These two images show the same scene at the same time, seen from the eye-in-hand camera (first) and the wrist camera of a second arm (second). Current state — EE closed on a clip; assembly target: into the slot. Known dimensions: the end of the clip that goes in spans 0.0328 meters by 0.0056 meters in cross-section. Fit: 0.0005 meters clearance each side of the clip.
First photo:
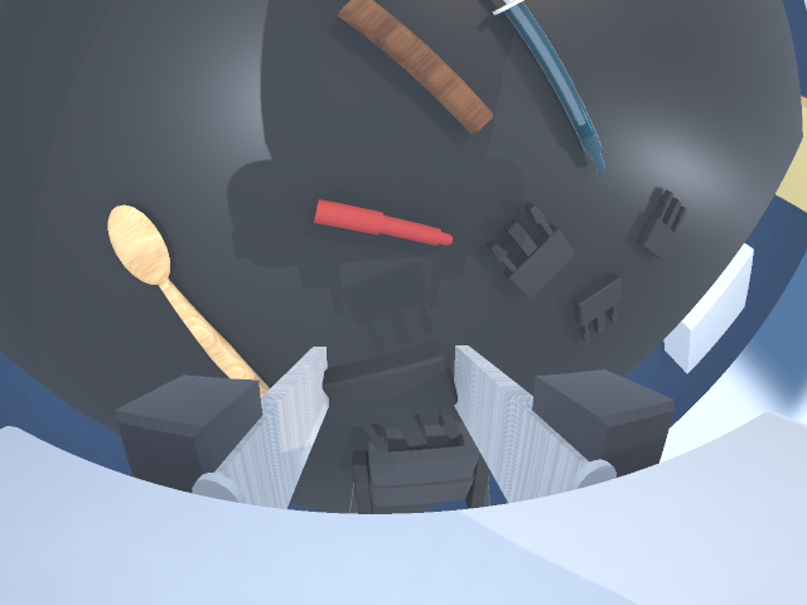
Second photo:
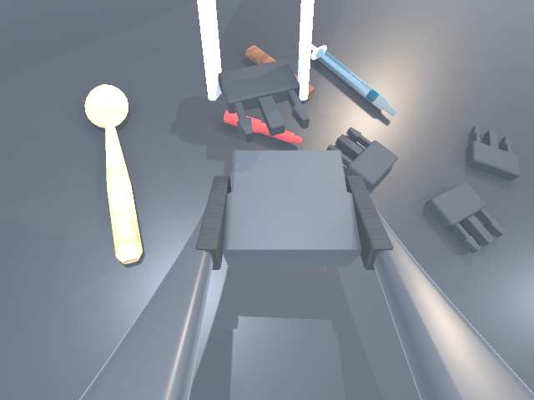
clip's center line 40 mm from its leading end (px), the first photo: [381, 368]
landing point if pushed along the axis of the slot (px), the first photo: [416, 456]
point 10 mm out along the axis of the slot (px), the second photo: [285, 145]
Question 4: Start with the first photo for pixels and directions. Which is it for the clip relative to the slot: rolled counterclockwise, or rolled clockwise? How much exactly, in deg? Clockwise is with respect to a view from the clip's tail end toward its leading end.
clockwise, 1°
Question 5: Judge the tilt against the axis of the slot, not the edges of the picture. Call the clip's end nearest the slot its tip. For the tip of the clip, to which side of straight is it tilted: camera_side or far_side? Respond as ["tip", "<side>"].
["tip", "far_side"]
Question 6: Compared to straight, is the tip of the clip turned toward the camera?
No
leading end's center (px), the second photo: [278, 130]
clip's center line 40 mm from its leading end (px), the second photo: [253, 74]
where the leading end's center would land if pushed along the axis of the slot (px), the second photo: [278, 153]
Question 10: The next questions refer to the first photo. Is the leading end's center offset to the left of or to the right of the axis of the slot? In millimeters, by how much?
left, 2.3 mm
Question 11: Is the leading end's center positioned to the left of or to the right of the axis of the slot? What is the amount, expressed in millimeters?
left, 2.3 mm
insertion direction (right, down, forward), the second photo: [0.00, 0.87, -0.49]
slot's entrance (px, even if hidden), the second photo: [286, 163]
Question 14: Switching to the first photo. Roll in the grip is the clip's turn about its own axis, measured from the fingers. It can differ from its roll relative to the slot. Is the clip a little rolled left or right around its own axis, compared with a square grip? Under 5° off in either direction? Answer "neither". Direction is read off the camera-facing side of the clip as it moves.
neither
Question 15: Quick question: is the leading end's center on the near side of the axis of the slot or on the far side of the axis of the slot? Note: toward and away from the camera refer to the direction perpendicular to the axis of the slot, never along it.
near side
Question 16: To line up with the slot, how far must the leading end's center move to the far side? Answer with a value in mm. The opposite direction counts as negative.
7.1
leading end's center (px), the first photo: [417, 439]
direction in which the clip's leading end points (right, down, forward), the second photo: [0.29, 0.83, -0.47]
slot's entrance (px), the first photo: [423, 442]
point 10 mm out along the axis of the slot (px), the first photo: [425, 429]
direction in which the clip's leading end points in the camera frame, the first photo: [0.30, 0.78, 0.55]
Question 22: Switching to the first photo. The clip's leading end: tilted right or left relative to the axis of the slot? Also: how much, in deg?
right, 17°
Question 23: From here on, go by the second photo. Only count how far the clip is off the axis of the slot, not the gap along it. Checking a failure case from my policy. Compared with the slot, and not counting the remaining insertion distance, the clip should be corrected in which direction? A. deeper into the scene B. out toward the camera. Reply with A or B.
A
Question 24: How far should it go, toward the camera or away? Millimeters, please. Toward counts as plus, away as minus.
-6.8 mm
